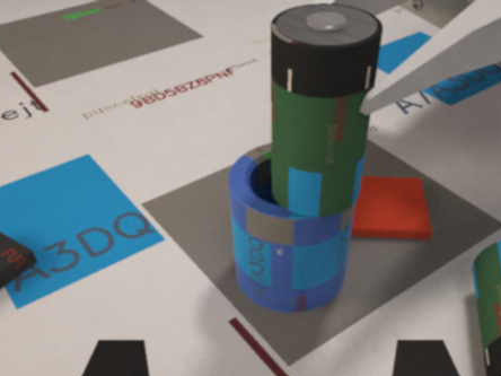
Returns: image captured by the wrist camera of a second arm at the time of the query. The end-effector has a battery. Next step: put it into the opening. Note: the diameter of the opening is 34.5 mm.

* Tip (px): (315, 189)
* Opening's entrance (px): (293, 175)
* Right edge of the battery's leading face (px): (359, 191)
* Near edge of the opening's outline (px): (291, 203)
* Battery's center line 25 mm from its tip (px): (319, 131)
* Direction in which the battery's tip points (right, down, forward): [0.01, 0.69, 0.73]
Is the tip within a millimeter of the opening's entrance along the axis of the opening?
Yes
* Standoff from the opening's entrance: 0.2 mm
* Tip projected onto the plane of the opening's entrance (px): (315, 189)
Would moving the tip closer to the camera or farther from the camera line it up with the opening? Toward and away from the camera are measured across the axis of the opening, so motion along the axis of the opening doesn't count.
Farther
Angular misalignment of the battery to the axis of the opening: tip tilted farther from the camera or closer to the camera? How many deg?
0°
